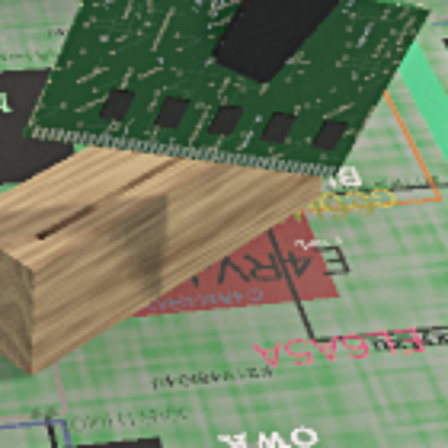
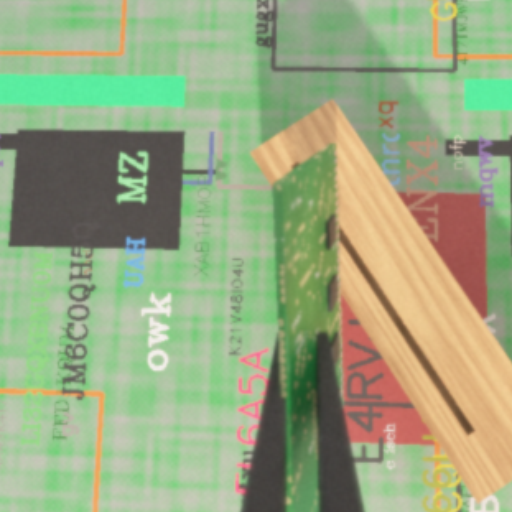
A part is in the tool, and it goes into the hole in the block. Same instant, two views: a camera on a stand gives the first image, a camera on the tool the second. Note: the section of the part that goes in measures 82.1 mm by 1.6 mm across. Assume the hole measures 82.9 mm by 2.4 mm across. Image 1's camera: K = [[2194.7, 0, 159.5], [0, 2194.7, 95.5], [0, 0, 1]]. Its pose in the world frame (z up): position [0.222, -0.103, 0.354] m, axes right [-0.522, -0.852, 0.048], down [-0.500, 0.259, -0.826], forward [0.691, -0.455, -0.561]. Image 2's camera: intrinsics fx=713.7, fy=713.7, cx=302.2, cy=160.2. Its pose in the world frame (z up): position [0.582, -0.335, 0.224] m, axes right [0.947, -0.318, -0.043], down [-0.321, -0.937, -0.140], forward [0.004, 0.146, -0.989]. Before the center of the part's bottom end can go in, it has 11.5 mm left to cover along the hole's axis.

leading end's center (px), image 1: (183, 156)

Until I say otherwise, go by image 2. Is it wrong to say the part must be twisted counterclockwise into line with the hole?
No

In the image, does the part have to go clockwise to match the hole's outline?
No.
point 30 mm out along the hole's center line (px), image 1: (165, 68)
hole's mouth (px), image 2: (380, 294)
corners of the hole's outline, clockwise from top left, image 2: (292, 169), (300, 164), (472, 426), (465, 432)
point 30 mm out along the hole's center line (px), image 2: (388, 300)

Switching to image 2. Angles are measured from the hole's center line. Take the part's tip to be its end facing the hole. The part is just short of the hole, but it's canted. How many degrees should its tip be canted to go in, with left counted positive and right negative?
+9.4°

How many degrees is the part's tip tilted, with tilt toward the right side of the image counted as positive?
9.4°
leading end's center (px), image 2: (338, 308)

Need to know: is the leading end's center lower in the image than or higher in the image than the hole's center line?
lower

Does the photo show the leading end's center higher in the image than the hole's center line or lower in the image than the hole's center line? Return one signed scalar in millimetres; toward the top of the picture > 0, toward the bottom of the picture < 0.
-3
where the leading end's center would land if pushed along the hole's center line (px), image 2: (337, 305)
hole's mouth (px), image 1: (159, 169)
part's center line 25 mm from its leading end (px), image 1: (221, 82)
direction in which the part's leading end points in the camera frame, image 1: [-0.35, 0.72, 0.60]
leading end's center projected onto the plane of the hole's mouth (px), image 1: (180, 194)

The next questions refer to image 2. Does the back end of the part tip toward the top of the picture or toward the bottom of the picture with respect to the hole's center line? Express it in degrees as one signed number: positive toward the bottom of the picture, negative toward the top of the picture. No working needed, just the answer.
15.9
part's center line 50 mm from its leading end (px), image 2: (294, 403)
